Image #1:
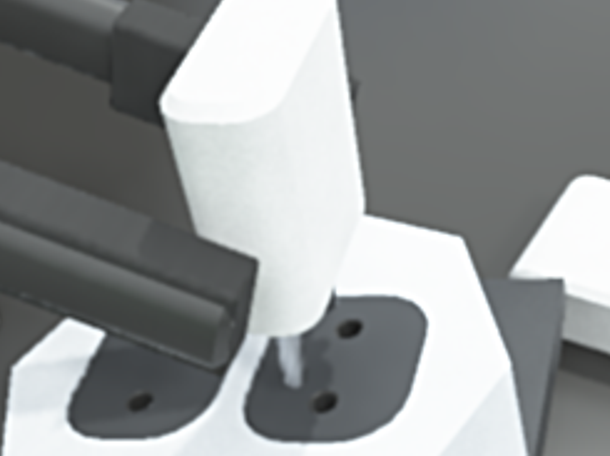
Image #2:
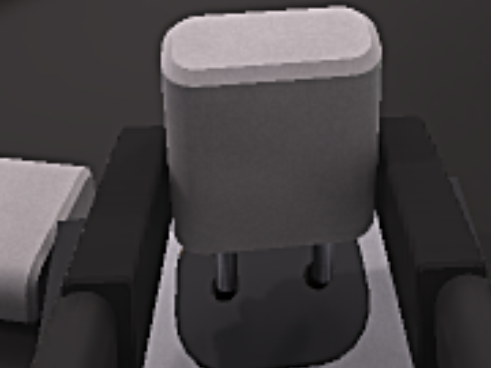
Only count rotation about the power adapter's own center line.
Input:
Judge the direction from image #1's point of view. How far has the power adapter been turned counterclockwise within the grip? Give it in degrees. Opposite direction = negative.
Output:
3

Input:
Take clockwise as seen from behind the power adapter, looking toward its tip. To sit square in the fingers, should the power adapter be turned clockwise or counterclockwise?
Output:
clockwise

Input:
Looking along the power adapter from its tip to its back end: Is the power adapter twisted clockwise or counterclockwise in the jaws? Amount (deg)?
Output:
3° clockwise

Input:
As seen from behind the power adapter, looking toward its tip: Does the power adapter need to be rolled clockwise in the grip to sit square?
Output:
yes
